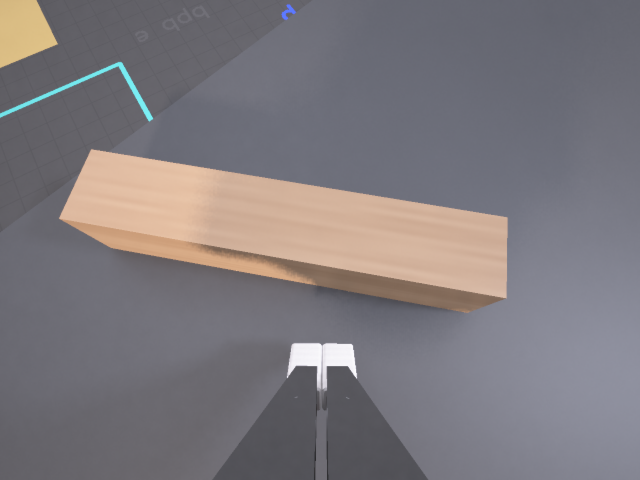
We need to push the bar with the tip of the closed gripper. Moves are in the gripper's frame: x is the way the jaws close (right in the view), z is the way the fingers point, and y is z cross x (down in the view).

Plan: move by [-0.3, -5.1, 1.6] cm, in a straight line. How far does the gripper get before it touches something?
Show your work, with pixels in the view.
Path of the gripper's tip: [322, 353] to [313, 179]
Height above the table: 1.8 cm to 3.6 cm
After 2.2 cm, a finger hits the bar at [346, 271].
Answer: About 2.2 cm
